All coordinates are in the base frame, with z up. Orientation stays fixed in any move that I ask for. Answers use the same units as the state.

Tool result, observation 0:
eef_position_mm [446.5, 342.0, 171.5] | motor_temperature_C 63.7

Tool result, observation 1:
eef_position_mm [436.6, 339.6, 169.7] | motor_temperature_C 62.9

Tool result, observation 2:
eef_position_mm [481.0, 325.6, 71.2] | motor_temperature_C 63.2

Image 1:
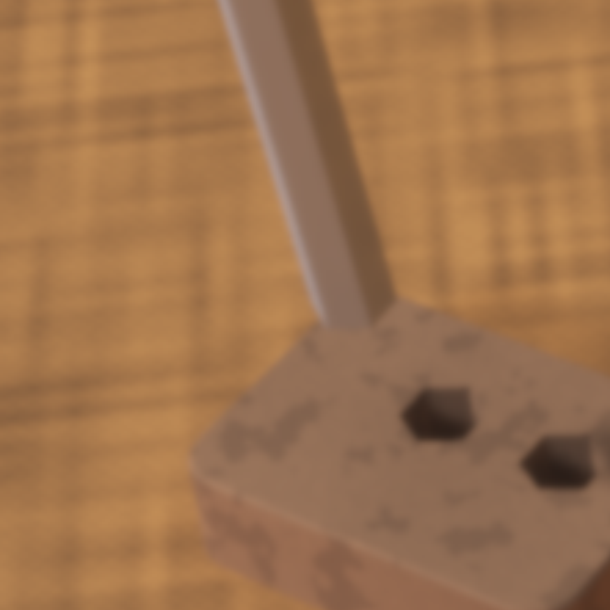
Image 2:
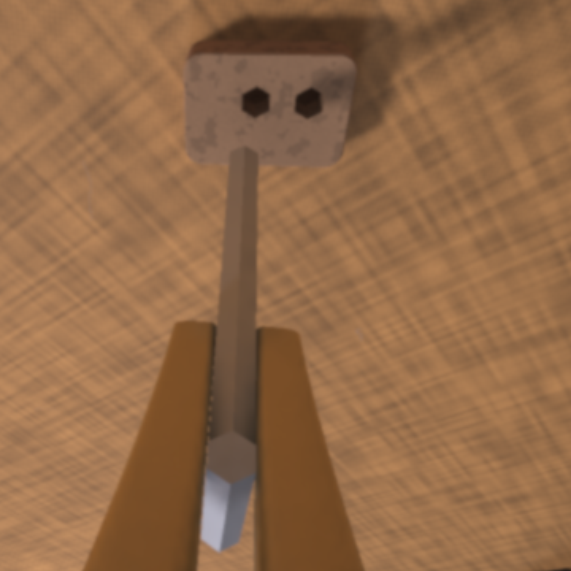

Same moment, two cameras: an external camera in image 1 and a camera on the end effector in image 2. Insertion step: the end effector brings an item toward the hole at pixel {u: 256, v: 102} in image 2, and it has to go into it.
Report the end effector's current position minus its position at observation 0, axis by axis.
[34.5, -16.4, -100.3]
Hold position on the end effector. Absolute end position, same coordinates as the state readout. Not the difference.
[481.0, 325.6, 71.2]
